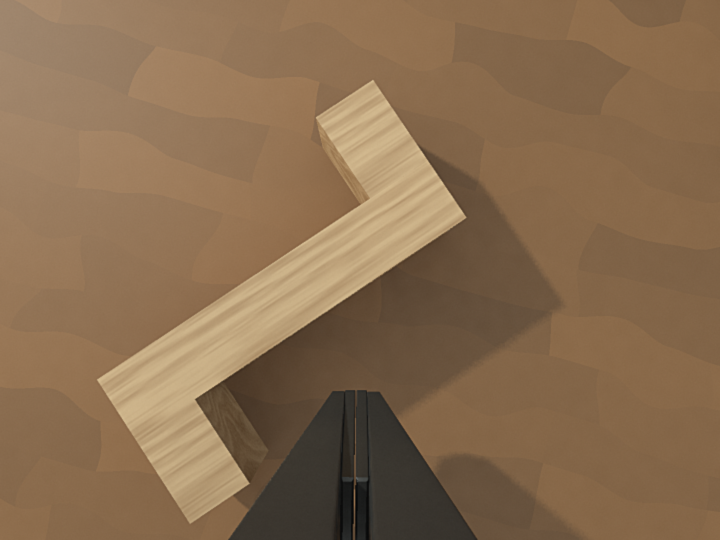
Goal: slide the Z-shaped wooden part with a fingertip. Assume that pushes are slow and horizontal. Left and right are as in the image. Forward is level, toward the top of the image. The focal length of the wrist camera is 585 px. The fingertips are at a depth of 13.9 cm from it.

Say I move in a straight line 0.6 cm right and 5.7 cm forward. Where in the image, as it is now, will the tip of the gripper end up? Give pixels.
(380, 178)

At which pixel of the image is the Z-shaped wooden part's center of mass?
(290, 297)

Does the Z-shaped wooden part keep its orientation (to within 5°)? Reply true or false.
false
